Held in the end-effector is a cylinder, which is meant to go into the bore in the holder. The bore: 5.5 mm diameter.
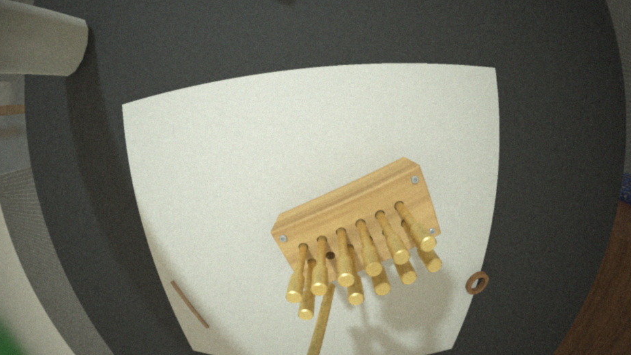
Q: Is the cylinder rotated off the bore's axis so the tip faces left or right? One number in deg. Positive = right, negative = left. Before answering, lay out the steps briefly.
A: Tip at [330, 286]
30 mm back along its center line: [316, 341]
If it were straight, that would be at [330, 336]
The difference has a component of 13.6 px left
At about 2.8 px/mm, that's 13.6 / 2.8 = 4.9 mm
Its rear end leans asin(4.9 / 30) = 9° that way, so its tip points right
So: 9
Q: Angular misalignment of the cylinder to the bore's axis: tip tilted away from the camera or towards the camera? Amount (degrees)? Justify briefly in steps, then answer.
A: If it were straight, the cylinder would be seen about 39° from end-on
It's seen about 48° from end-on
Its rear end leans 48 - 39 = 9° away from the camera, so its tip points towards the camera
So: 9° towards
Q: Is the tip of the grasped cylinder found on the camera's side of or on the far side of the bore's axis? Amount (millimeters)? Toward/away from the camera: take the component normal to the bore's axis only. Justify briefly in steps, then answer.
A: Tip at [330, 286], bore at [330, 255]
Gap along the axis ≈ 28.1 mm
Pushed straight in, it lands at [330, 254]
Its miss has a component of 1.2 px towards the camera
Scale that way ≈ 1.51 px/mm
Offset = 1.2 / 1.51 = 0.8 mm
So: 0.8 mm to the camera's side
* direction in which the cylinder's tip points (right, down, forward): [0.27, -0.32, 0.91]
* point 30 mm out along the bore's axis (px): [330, 290]
